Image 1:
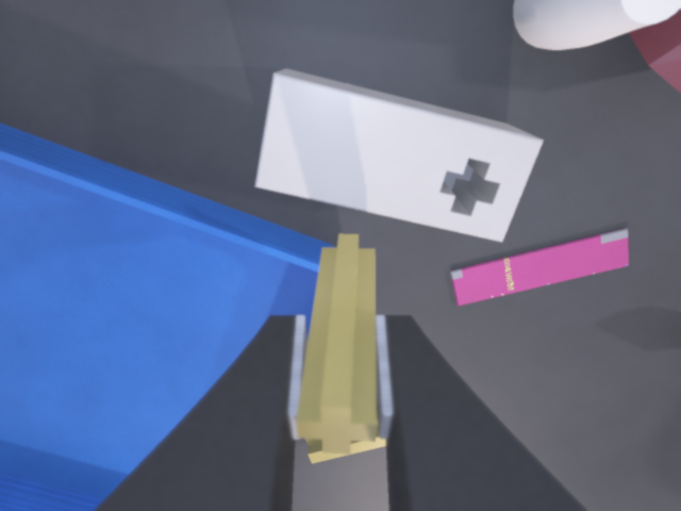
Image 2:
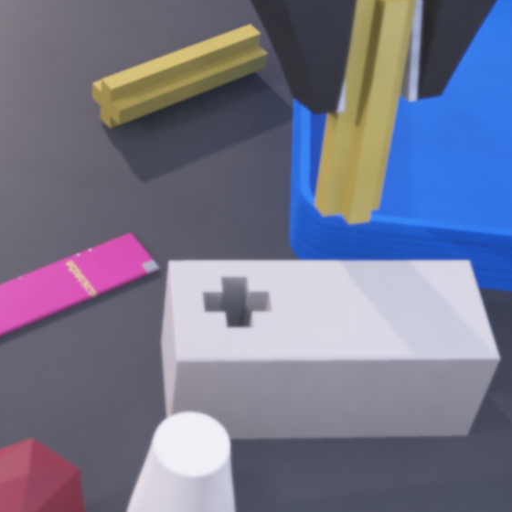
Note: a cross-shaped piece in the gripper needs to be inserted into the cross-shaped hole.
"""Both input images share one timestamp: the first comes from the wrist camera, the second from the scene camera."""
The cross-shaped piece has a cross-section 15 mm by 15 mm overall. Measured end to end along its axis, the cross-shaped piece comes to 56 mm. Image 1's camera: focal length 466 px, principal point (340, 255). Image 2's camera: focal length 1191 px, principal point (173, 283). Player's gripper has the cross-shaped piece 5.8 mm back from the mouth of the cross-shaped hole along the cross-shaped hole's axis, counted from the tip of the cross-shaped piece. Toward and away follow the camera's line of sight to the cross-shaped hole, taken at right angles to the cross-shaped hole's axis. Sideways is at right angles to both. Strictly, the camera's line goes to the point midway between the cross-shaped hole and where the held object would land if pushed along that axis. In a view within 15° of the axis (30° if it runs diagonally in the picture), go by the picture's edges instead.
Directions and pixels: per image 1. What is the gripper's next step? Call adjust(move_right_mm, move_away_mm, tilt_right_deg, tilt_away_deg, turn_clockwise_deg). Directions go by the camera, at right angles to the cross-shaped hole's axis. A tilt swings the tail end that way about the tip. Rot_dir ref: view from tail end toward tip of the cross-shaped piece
adjust(38.5, -3.3, 8, -10, 13)

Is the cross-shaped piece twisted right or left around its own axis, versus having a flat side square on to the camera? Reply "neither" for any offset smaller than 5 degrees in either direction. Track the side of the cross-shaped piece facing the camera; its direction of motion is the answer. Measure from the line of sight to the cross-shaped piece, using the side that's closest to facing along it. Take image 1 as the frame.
neither
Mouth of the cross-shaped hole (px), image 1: (469, 187)
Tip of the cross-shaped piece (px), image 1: (348, 255)
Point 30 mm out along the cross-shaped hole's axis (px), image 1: (504, 224)
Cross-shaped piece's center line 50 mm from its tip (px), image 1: (338, 405)
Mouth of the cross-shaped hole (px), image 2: (237, 301)
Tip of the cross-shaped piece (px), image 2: (346, 207)
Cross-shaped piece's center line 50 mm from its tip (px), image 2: (377, 14)
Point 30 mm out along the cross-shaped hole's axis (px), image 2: (252, 209)
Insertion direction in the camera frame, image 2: [-0.07, 0.67, 0.74]
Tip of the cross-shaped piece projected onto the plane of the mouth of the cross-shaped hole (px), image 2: (342, 224)
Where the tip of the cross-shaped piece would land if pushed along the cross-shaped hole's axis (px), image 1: (348, 247)

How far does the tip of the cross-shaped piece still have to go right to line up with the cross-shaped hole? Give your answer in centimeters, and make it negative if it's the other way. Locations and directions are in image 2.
-2.09

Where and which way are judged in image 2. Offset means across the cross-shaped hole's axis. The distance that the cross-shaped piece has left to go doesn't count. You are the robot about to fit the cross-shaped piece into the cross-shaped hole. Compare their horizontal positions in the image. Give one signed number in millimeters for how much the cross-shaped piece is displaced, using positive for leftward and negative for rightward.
-20.9 mm
